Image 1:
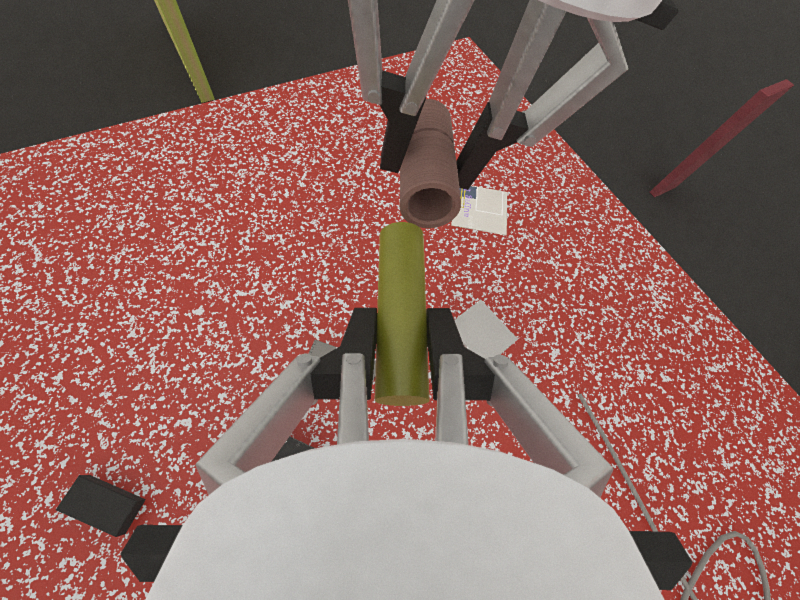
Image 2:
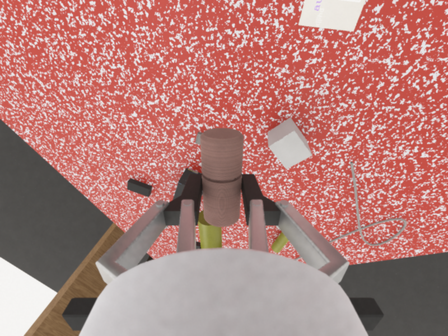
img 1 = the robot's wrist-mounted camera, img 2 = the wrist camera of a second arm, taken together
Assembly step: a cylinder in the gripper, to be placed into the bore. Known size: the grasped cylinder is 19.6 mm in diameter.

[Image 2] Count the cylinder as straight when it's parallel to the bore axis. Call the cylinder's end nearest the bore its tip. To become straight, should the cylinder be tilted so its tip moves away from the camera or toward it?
It should be tilted so its tip moves away from the camera.
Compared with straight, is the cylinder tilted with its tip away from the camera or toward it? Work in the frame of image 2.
It's tilted with its tip toward the camera.
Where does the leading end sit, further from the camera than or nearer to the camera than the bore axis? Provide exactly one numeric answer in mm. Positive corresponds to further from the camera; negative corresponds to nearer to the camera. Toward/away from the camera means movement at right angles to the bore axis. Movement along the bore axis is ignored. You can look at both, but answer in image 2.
10.5
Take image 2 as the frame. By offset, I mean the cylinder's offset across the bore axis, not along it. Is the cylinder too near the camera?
No
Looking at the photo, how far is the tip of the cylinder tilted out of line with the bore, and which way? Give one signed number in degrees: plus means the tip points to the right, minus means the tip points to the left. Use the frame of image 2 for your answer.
-2°
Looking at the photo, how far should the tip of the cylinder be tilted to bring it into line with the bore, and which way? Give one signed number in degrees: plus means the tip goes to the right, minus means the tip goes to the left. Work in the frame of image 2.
2°
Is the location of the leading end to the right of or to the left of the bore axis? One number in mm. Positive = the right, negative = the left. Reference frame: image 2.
-9.9
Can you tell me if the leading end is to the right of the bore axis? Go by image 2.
No
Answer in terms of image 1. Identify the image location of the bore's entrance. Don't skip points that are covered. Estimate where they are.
(430,207)
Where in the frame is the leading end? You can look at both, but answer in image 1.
(401,235)
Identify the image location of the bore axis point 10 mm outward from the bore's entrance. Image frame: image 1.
(431,224)
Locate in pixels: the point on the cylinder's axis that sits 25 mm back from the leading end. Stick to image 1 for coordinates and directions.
(401,285)
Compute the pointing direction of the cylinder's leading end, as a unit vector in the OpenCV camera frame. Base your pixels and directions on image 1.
[0.01, -0.90, 0.44]
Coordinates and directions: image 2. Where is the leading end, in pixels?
(209,216)
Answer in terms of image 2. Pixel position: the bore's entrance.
(221,214)
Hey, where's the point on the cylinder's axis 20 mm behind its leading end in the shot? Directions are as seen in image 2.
(210,233)
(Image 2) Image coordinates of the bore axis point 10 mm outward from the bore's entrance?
(221,224)
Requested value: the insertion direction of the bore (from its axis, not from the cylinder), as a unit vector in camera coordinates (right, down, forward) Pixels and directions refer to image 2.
[0.00, -0.90, -0.44]
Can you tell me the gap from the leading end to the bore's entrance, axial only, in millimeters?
10.6 mm
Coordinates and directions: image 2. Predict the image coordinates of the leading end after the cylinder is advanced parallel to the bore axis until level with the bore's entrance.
(208,206)
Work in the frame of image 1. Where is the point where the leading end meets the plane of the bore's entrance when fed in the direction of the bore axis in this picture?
(401,218)
